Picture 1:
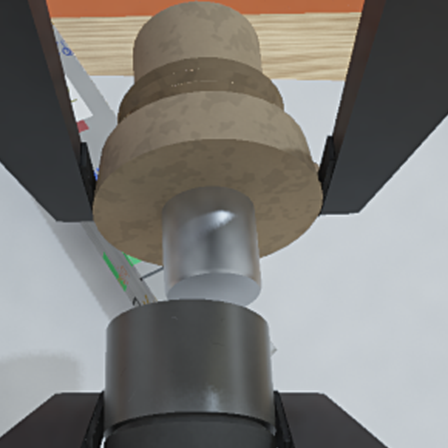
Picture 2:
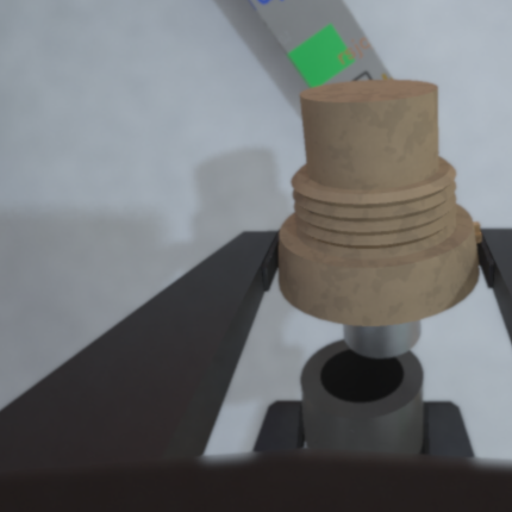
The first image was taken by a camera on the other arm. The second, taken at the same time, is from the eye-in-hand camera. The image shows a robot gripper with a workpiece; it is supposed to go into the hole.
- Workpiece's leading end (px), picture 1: (213, 294)
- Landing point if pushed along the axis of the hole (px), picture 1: (215, 338)
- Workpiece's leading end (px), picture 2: (382, 334)
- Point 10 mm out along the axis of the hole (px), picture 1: (186, 279)
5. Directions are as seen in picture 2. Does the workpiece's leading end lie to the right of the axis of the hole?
Yes
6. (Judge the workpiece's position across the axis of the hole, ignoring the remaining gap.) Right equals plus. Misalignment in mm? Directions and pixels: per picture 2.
4.6 mm
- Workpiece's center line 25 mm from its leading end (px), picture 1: (204, 170)
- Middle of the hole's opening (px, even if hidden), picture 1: (187, 334)
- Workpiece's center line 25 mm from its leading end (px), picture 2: (376, 227)
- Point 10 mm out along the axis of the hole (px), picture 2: (360, 333)
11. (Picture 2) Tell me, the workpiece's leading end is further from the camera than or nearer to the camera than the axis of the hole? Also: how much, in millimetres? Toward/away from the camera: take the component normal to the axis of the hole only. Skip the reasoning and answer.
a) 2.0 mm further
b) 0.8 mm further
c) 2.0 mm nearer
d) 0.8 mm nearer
a
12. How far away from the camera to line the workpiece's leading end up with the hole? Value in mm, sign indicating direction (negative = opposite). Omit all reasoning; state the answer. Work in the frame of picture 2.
-2.0
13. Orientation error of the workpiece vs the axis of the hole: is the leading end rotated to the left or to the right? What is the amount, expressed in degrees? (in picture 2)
Right, 2 degrees
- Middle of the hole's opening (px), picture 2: (362, 373)
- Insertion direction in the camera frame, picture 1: [0.03, 0.94, -0.34]
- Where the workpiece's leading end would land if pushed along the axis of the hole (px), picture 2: (383, 366)
